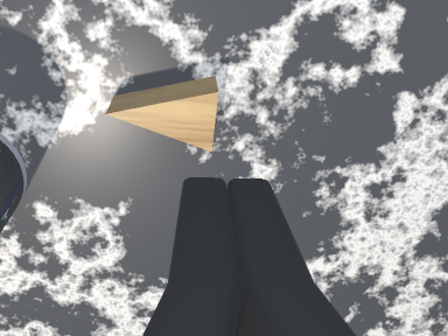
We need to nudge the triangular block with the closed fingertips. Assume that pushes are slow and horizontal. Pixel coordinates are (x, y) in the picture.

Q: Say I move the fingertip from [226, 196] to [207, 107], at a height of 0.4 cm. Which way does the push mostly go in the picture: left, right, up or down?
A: up

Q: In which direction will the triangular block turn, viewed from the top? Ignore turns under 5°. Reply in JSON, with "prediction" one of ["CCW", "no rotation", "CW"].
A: {"prediction": "CCW"}
